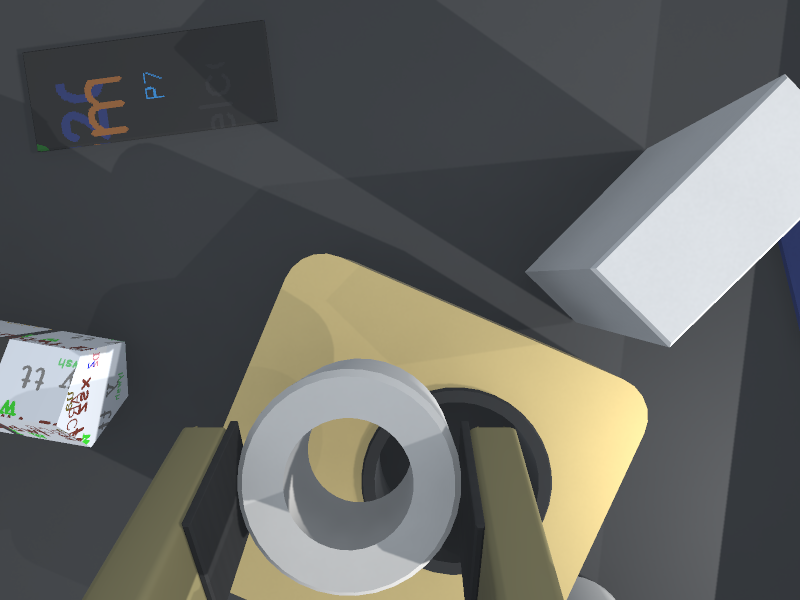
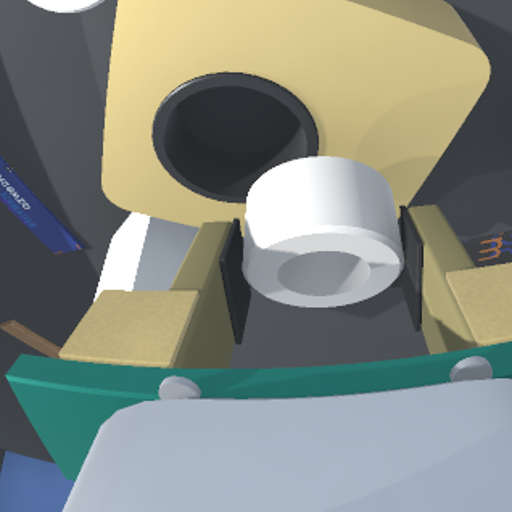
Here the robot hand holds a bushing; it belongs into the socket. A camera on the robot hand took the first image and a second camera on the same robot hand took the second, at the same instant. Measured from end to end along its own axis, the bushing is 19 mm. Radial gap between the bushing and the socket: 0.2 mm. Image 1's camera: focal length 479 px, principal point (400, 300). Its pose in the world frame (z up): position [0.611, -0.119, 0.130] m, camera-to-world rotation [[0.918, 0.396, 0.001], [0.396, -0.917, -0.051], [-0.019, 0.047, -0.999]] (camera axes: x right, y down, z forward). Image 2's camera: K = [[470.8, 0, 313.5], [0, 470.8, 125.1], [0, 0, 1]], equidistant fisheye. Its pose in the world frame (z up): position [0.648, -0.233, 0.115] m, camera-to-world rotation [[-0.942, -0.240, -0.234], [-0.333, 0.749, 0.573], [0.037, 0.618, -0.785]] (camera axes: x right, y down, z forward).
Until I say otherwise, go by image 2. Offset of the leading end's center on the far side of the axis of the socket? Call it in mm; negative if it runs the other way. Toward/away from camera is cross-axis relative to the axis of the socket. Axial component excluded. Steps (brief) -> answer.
Image 2: leading end at (320, 206), socket at (234, 147)
Image 1: leading end at (359, 449), socket at (456, 483)
Let g be the gap along the axis, d the offset away from image 2's camera, and s the offset to the right in image 2
s ≈ 21.5 mm
In image 2 it looks 11.5 mm out along the axis: 0.66 g + 0.74 d - 0.1 s = 11.5
In image 1 it looks -9.8 mm out along the axis: 0.41 g - 0.85 d - 0.33 s = -9.8
Solving: g = 11.1 mm, d = 8.5 mm
So: 8.5

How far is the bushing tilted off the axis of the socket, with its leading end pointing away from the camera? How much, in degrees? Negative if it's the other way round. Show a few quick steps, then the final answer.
Leading end at (320, 206)
10 mm back along its center line: (322, 240)
If it were straight, that would be at (322, 238)
The difference has a component of 2.1 px away from the camera
At about 2.68 px/mm, that's 2.1 / 2.68 = 0.8 mm
Its rear end leans asin(0.8 / 10) = 5° that way, so its leading end points towards the camera
So: -5

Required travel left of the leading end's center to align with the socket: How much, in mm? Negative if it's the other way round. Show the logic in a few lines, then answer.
Leading end at (320, 206), socket at (234, 147)
Gap along the axis ≈ 11.2 mm
Pushed straight in, it lands at (318, 174)
Its miss has a component of 84.9 px right
Scale that way ≈ 3.94 px/mm
Offset = 84.9 / 3.94 = 21.5 mm
So: 21.5
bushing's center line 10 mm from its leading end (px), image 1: (354, 465)
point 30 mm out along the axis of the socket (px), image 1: (475, 564)
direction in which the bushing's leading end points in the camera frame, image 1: [0.01, 0.03, 1.00]
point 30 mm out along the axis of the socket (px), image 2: (221, 243)
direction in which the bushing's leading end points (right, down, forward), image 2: [-0.04, -0.68, 0.73]
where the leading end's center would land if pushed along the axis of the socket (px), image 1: (365, 431)

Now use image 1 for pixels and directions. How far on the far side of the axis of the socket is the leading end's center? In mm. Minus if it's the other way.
-11.7

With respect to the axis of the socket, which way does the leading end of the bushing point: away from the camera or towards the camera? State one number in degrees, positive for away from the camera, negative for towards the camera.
4

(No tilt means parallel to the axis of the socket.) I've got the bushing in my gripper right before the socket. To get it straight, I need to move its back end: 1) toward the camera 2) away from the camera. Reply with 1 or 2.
2
